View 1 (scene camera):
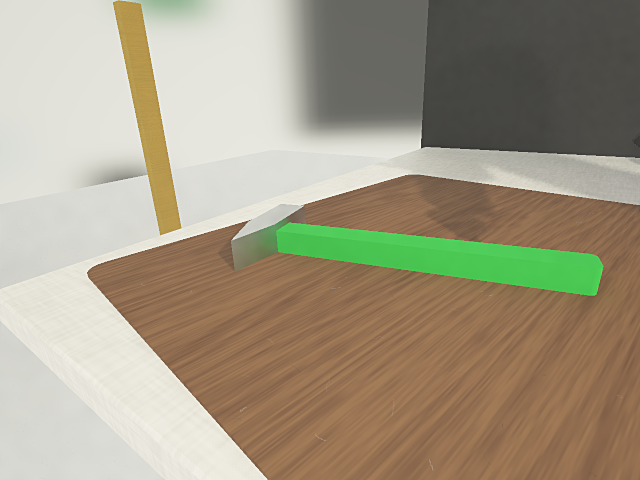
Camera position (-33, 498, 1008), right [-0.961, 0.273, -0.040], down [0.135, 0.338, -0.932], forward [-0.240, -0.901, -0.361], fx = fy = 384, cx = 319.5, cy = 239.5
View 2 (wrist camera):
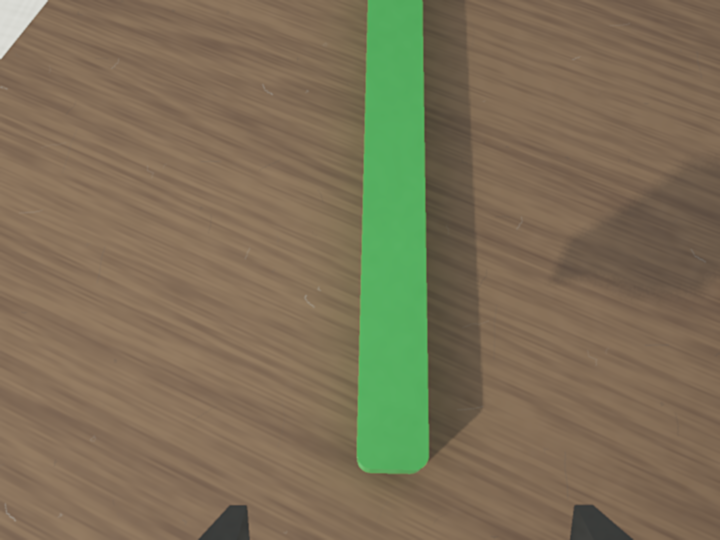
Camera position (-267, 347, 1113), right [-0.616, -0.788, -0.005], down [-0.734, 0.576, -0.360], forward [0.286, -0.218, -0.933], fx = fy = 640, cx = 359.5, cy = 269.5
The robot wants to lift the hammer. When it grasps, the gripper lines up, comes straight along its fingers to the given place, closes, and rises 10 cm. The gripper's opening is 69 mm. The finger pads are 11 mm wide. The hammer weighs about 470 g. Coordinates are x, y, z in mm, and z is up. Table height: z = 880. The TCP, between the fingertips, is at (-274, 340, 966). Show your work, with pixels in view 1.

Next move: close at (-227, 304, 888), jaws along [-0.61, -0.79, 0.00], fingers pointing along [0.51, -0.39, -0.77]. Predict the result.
Open fingertips: (526, 292) and (518, 250)
Their height above the table: 8 mm
Way in: clear.
The fingers overlap it by 20 mm from their tips.
Width at the pads: 23 mm
Once gripped, the pads press on it head-on.
Weight: about 470 g
Center of mass: (289, 233)
That's more twist than the pads can resist.
Answer: It swings in the fingers, since they grip too far from its center of mass.
